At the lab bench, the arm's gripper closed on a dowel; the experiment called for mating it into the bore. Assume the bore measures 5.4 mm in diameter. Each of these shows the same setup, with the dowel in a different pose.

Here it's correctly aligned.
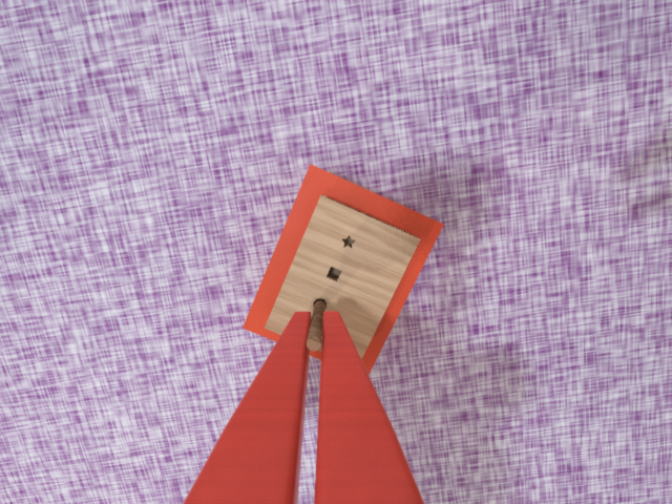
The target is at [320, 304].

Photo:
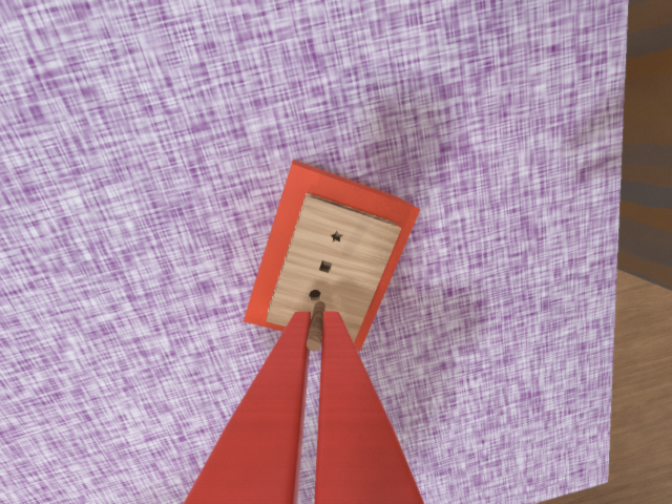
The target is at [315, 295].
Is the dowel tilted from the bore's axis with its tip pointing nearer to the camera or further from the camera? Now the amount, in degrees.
8.1 degrees further
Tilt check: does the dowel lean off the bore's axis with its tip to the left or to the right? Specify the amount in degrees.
5.9 degrees right
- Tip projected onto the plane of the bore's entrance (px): [317, 290]
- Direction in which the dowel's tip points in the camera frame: [0.01, -0.18, 0.98]
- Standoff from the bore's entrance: 15.2 mm

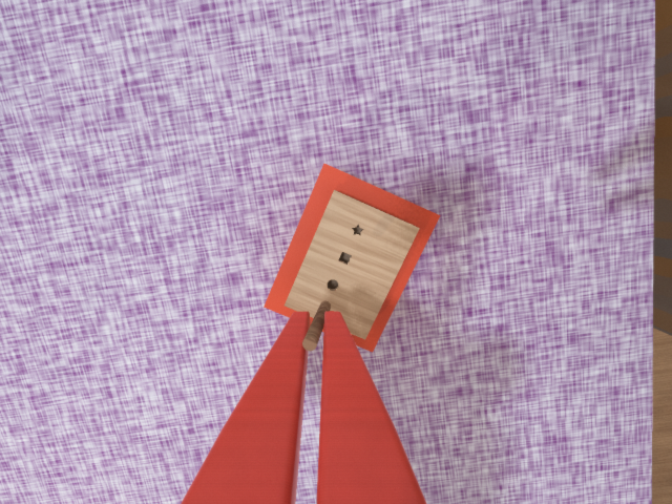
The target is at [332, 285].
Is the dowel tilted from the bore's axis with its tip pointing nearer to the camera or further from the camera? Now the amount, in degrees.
0.7 degrees nearer
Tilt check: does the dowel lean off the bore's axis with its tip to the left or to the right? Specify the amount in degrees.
5.9 degrees right
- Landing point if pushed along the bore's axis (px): [327, 288]
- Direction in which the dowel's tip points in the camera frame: [0.11, -0.19, 0.98]
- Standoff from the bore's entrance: 24.5 mm

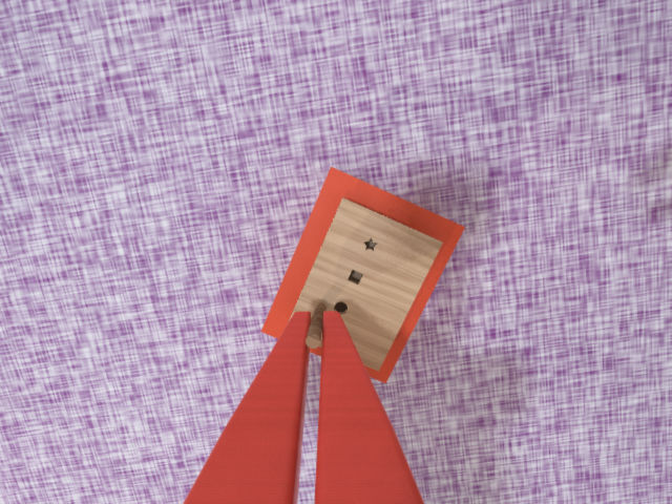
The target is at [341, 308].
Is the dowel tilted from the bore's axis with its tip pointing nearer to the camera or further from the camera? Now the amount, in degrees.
1.8 degrees further
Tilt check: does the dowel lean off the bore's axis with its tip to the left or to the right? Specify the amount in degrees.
1.1 degrees right
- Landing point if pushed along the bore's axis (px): [321, 307]
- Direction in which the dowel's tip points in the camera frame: [0.03, -0.14, 0.99]
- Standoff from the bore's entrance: 0.2 mm

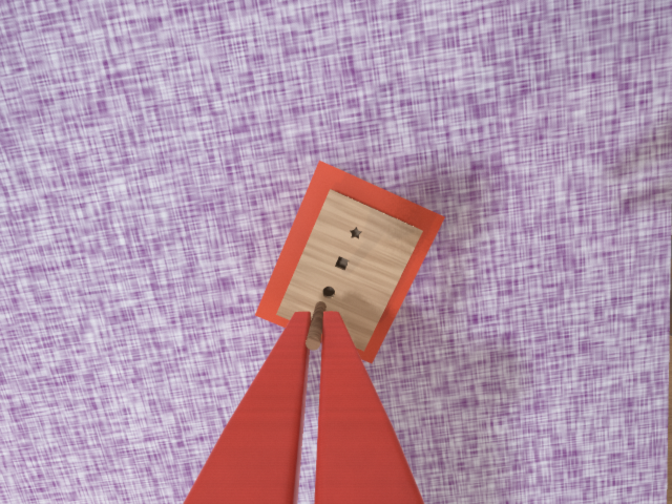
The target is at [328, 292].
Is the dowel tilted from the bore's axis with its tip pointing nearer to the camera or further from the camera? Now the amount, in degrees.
0.7 degrees further
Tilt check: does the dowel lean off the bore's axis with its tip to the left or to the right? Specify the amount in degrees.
1.0 degrees right
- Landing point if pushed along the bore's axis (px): [322, 297]
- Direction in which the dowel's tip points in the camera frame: [0.03, -0.17, 0.99]
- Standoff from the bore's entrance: 11.6 mm

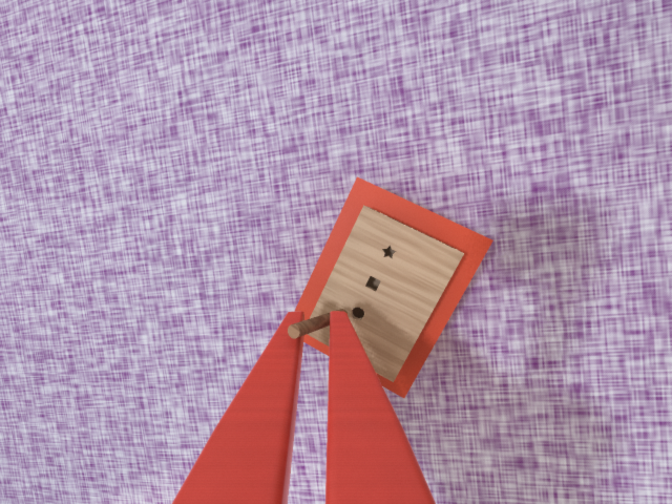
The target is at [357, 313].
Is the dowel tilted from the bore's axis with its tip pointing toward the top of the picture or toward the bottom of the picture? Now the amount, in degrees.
5.3 degrees down
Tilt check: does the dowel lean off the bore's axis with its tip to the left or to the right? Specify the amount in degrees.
15.4 degrees right
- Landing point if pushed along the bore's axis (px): [345, 310]
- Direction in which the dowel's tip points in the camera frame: [0.46, 0.01, 0.89]
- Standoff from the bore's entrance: 5.3 mm

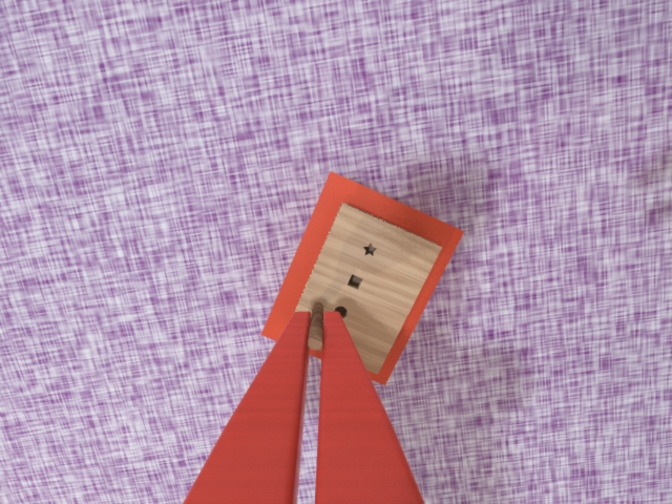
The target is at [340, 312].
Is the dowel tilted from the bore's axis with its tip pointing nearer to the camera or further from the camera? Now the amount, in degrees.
1.7 degrees further
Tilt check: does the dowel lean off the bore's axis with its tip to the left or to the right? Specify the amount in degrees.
2.0 degrees left
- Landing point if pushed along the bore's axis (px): [318, 306]
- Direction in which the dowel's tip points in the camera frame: [-0.03, -0.16, 0.99]
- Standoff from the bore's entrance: 0.7 mm

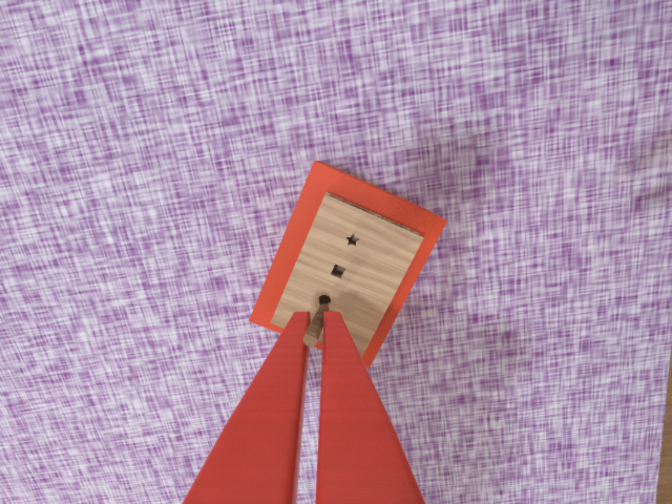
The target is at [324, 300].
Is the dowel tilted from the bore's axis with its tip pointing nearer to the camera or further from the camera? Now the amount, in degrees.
8.5 degrees further
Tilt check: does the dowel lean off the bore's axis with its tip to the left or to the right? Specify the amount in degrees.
5.4 degrees right
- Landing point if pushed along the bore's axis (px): [324, 304]
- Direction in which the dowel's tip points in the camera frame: [0.09, -0.10, 0.99]
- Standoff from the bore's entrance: 5.4 mm
